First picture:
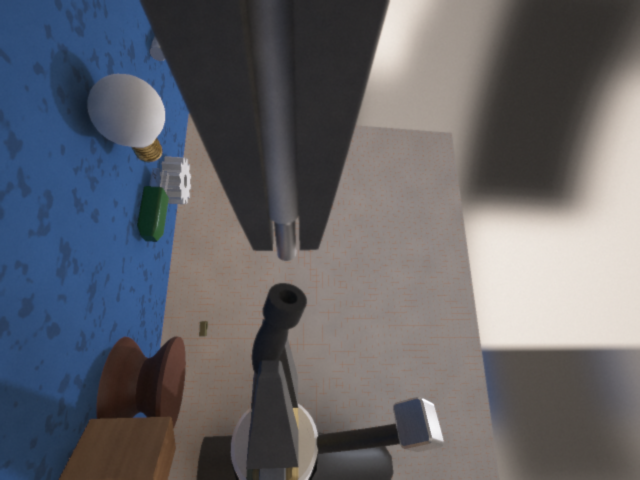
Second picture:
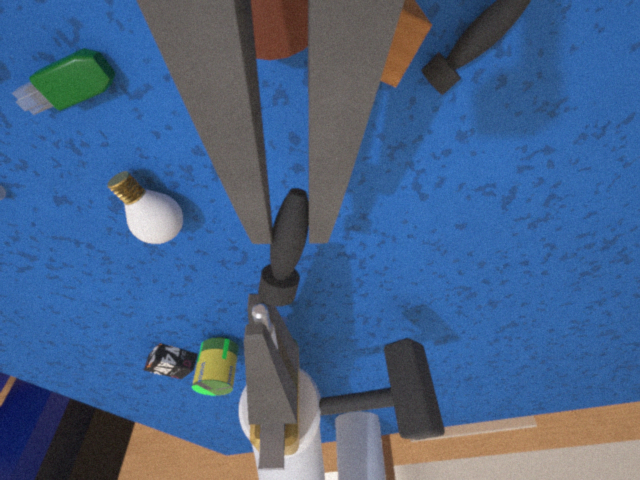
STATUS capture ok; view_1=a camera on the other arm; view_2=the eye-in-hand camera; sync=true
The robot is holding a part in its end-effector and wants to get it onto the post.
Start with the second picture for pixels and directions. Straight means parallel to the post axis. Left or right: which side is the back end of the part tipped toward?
Right

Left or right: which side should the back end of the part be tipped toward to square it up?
Left

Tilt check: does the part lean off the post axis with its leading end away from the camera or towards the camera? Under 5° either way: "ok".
Towards

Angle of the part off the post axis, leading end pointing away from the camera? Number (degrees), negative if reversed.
-15

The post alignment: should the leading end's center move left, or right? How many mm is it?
Left, 9 mm

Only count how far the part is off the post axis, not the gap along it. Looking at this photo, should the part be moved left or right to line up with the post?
It should be moved left.
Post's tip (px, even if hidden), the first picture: (286, 255)
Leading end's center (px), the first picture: (288, 296)
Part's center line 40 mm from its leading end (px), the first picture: (263, 357)
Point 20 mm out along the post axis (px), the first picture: (288, 285)
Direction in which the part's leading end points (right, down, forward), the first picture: [0.33, -0.78, -0.54]
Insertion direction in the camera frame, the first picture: [0.03, -0.66, -0.75]
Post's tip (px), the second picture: (259, 309)
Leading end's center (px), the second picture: (276, 293)
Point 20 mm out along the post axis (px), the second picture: (254, 287)
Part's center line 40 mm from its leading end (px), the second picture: (294, 212)
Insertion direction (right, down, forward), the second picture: [-0.02, 0.61, 0.79]
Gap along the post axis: 15 mm
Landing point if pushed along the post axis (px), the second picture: (279, 309)
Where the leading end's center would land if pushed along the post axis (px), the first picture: (286, 274)

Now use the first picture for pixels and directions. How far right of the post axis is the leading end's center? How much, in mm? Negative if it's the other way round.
-1
